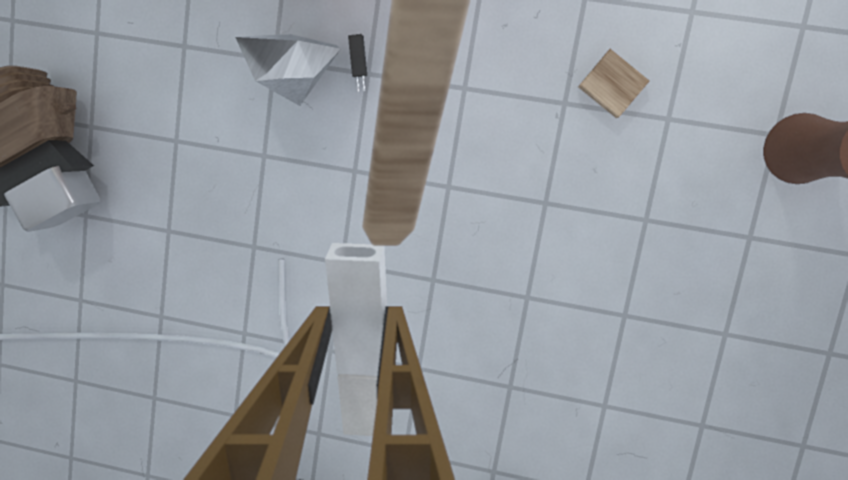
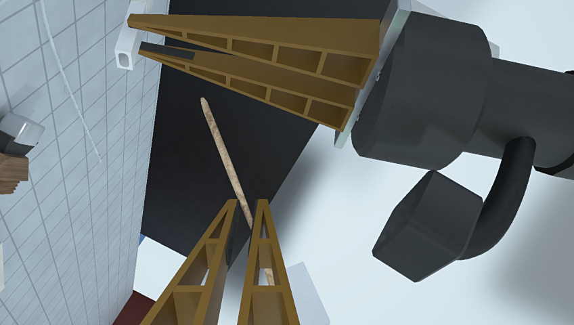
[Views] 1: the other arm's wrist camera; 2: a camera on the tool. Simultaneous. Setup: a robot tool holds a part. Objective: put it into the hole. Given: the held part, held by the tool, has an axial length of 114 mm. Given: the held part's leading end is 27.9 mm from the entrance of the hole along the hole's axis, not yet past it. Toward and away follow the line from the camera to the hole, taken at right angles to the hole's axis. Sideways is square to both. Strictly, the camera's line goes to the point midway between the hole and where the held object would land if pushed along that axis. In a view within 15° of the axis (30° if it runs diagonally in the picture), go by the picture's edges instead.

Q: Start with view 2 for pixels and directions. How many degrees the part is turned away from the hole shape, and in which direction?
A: 14.7° counterclockwise

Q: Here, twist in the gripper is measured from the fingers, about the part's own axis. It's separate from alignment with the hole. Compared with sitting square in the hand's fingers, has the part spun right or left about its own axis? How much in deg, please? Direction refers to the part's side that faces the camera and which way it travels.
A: left, 1.3°

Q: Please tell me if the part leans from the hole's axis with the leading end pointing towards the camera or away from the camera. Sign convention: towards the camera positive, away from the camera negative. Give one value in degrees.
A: -16.1

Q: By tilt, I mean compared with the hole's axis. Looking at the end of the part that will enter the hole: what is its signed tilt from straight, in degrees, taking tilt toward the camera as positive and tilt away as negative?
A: -16.1°

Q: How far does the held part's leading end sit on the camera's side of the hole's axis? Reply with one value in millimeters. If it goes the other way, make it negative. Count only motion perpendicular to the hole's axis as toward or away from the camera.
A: 21.7

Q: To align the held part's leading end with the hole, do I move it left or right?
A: left

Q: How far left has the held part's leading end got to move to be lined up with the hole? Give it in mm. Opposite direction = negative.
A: 39.5

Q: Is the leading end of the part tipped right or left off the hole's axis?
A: left

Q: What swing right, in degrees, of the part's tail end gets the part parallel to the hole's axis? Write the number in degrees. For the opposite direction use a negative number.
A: -19.5

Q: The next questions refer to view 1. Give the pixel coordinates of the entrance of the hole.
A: [355, 251]

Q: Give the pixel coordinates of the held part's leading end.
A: [385, 241]

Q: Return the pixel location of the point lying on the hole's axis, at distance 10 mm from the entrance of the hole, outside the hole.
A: [352, 215]

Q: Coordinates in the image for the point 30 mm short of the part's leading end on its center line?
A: [413, 93]

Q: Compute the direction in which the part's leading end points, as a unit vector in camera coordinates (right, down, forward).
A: [-0.16, 0.59, 0.79]

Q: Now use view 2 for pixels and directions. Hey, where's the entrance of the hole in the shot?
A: [123, 60]

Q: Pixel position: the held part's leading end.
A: [203, 101]

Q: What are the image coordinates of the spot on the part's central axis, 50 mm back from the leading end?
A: [236, 185]

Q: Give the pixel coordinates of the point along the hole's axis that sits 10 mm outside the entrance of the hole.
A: [119, 75]

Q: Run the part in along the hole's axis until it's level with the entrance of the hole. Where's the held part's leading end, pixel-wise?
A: [210, 56]

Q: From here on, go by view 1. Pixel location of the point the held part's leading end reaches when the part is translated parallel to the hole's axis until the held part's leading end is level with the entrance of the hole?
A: [392, 375]

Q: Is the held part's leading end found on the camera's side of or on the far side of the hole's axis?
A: camera's side

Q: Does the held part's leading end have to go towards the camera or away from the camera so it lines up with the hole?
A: away
